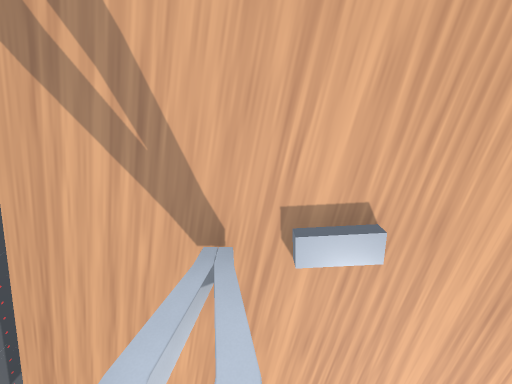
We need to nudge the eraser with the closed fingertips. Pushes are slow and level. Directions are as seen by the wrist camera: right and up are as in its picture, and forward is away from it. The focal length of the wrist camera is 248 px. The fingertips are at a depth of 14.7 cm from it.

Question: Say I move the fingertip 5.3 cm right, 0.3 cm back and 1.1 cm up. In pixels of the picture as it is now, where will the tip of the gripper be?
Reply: [308, 238]

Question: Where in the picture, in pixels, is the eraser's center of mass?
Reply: [337, 246]

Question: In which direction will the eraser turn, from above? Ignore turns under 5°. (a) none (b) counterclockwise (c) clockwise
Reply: c
